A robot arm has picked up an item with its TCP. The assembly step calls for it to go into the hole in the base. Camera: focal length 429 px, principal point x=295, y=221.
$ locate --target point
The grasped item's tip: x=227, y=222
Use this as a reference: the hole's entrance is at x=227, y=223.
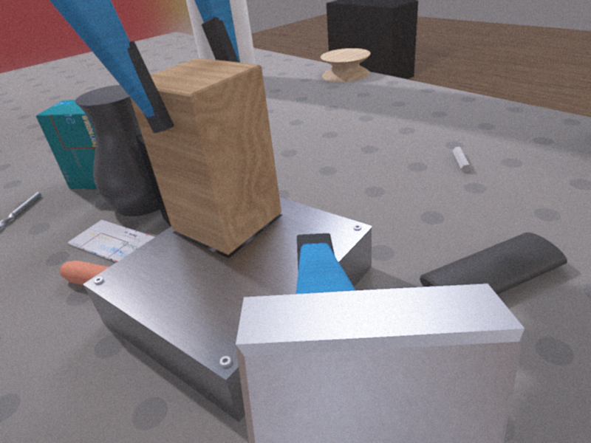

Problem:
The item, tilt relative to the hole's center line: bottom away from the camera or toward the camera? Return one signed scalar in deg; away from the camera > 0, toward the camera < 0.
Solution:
0
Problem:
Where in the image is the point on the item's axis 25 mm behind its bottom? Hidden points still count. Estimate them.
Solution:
x=219, y=183
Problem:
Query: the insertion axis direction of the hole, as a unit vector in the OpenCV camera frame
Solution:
[0.10, 0.82, 0.57]
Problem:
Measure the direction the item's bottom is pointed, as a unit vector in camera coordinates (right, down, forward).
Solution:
[0.10, 0.82, 0.57]
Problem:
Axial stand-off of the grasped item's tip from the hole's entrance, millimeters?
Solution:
1.5 mm
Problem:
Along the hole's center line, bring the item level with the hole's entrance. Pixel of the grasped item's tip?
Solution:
x=228, y=224
